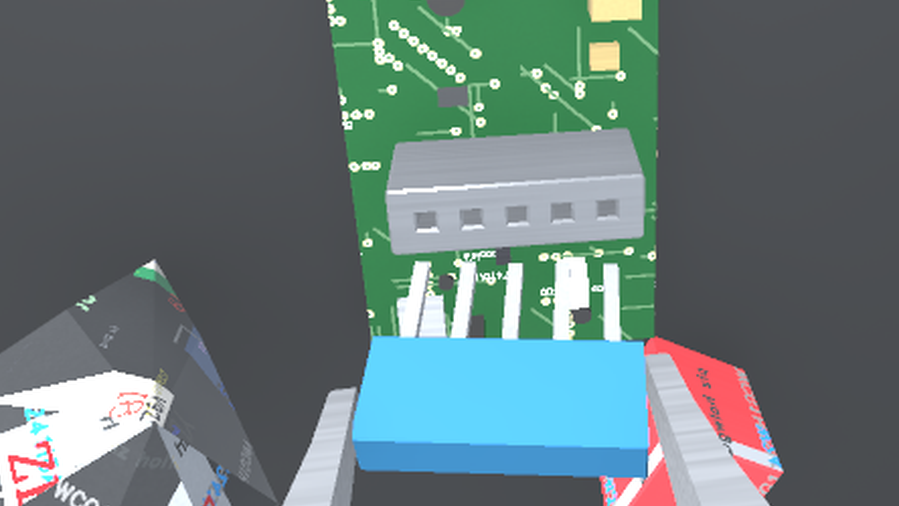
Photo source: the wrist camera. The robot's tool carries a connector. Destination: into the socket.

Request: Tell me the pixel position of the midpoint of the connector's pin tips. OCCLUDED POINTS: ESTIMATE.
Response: [516, 267]
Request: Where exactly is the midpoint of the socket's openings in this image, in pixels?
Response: [517, 216]
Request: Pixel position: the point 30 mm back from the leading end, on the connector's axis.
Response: [500, 448]
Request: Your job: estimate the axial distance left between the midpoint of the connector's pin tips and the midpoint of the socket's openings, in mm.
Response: 7.5 mm
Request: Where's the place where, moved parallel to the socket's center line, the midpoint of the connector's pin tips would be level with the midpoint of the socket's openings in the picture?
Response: [514, 240]
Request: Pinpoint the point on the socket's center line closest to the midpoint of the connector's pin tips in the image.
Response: [519, 242]
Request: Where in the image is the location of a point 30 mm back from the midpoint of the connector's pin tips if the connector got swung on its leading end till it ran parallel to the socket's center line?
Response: [524, 410]
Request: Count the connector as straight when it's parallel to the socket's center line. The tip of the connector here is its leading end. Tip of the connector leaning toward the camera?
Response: Yes
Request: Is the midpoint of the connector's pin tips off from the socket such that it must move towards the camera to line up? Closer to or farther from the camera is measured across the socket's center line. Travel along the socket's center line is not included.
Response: yes
